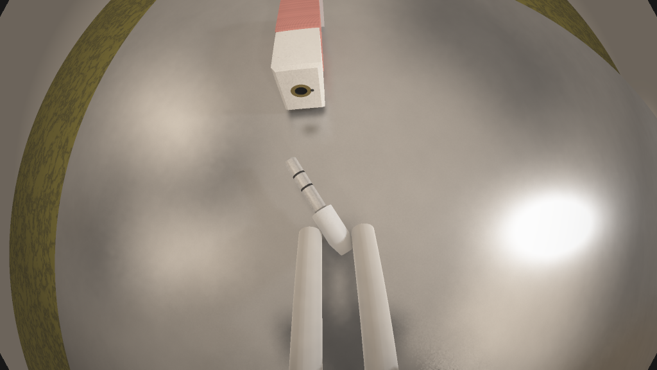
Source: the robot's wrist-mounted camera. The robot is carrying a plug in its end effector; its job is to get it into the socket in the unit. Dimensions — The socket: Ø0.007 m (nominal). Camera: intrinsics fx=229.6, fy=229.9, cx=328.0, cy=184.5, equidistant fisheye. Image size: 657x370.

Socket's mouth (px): (300, 91)
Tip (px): (289, 159)
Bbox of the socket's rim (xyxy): [294, 87, 307, 94]
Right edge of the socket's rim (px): (307, 91)
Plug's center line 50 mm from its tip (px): (345, 247)
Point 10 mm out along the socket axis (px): (300, 105)
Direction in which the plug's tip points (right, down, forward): [-0.54, -0.82, 0.21]
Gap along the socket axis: 40 mm
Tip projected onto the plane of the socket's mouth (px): (290, 95)
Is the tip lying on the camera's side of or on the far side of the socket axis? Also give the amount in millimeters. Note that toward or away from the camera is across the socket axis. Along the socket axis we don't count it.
Far side, 4 mm
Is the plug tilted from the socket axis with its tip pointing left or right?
Left
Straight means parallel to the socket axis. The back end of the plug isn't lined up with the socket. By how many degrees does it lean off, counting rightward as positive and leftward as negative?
+29°
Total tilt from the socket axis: 29 degrees
